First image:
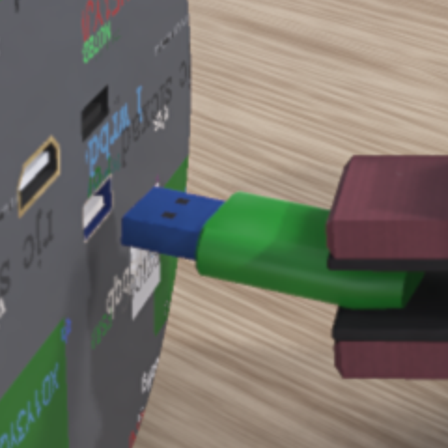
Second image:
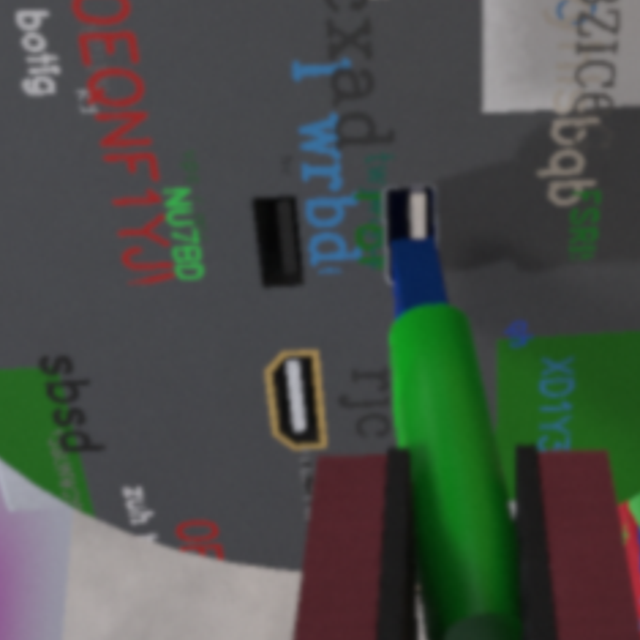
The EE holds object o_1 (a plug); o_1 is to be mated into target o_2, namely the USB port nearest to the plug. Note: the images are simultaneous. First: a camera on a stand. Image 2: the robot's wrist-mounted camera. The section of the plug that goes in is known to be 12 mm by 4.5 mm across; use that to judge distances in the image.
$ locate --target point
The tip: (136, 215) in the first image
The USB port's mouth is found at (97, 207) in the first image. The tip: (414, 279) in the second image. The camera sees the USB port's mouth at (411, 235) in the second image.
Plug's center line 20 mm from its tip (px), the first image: (271, 243)
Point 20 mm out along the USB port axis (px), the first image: (234, 220)
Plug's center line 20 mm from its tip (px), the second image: (443, 438)
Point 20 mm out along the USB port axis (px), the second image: (420, 368)
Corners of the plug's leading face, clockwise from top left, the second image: (390, 239), (435, 234), (437, 317), (395, 322)
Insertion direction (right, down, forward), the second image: [-0.08, -0.49, 0.87]
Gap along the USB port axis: 6.1 mm
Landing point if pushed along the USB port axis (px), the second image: (412, 243)
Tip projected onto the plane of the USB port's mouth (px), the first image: (95, 211)
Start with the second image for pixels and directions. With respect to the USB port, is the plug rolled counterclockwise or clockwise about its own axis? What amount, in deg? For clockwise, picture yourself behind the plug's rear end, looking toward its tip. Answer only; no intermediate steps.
1 deg counterclockwise
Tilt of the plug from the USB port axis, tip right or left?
Left
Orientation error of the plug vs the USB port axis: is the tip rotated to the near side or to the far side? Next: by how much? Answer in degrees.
5 deg to the near side
